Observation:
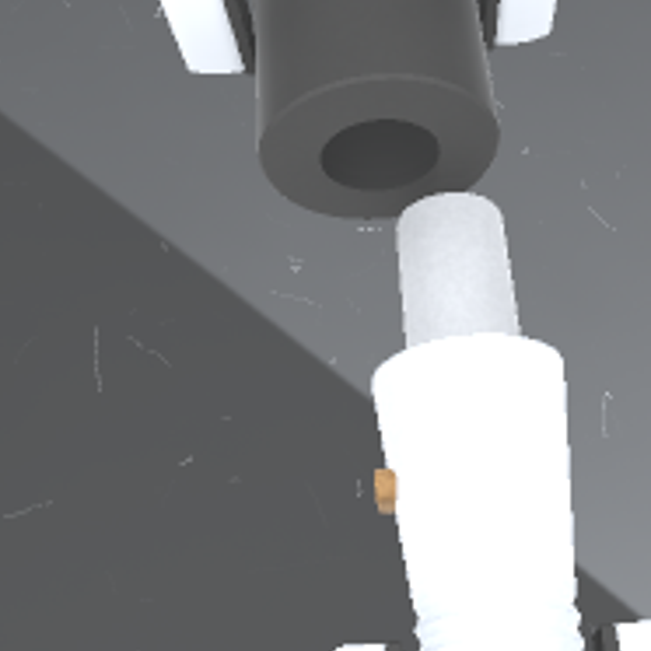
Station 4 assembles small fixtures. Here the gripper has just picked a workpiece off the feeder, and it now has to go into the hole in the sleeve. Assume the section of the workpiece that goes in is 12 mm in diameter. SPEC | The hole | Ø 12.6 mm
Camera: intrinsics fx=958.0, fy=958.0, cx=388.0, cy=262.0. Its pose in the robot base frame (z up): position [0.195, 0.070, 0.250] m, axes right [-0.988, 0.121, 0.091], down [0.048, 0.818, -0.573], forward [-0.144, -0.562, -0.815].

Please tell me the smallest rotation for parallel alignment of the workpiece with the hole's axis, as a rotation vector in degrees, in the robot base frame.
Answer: [-1, 0, 1]
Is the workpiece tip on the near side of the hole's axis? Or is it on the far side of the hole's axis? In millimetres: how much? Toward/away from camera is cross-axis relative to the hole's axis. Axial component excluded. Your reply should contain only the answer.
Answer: Far side, 11 mm
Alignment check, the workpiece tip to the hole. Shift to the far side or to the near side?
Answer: Near side
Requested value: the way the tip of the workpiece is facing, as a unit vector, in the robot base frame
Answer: [-0.04, -1.00, 0.08]
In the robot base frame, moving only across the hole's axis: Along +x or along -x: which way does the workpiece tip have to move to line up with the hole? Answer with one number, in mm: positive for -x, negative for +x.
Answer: -8
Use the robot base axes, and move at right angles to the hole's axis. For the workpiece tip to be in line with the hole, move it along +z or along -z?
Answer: +z
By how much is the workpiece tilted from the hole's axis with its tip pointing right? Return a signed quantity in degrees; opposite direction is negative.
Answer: 1
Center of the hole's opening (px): (380, 156)
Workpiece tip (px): (448, 221)
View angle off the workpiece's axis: 58°
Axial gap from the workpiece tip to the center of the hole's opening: 2 mm
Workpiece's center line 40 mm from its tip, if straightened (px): (500, 587)
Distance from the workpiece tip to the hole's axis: 12 mm
